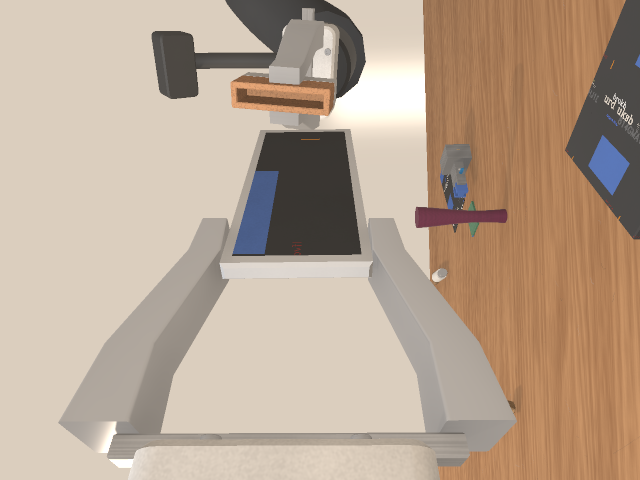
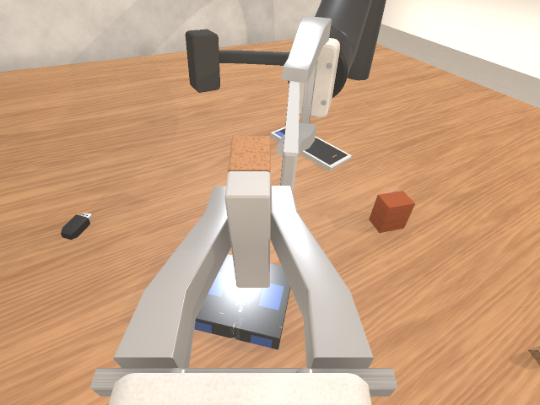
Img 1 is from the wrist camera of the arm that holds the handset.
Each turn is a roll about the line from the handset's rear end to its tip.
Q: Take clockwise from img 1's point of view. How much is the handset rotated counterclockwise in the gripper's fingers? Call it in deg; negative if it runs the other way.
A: 1
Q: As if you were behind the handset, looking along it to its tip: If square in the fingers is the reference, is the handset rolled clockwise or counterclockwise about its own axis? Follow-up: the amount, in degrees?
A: 1° counterclockwise
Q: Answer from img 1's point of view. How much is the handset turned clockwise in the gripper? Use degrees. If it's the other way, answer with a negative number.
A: -1
